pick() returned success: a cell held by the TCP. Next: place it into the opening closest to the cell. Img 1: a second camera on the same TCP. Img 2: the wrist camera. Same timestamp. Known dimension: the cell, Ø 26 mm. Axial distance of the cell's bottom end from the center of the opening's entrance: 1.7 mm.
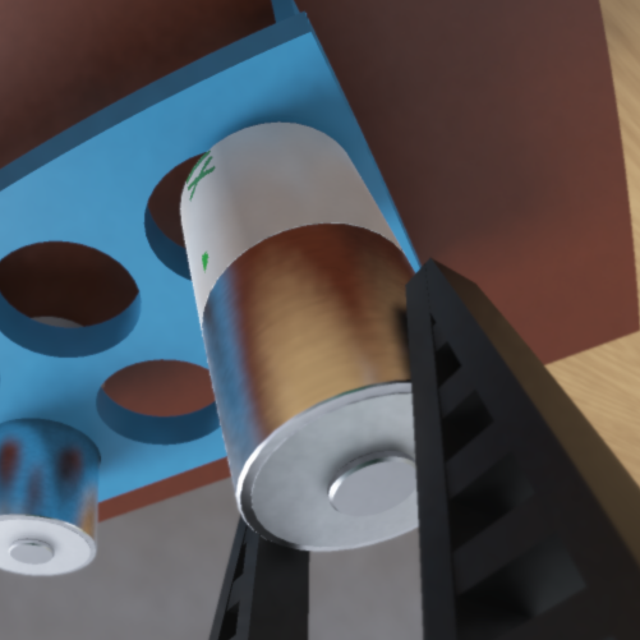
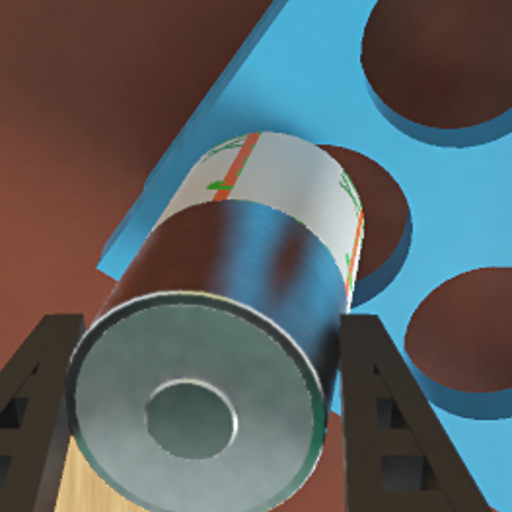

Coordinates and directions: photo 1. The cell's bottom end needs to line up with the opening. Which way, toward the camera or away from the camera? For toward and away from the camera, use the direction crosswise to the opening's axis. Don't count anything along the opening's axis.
Away
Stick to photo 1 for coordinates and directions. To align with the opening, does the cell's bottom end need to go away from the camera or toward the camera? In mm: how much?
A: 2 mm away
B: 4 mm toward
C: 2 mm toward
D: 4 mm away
D
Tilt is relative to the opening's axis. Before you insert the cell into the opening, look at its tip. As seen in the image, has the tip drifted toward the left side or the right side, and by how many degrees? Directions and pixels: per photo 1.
The left side, 6.5 degrees
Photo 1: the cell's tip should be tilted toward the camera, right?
yes
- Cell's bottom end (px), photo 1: (270, 202)
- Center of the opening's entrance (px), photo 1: (232, 222)
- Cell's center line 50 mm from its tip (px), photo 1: (372, 479)
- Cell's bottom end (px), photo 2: (270, 221)
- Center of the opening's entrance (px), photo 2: (318, 232)
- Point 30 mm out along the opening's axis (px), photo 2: (322, 345)
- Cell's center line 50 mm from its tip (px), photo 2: (192, 414)
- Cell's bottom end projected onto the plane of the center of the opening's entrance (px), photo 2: (270, 215)
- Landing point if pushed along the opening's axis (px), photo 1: (269, 195)
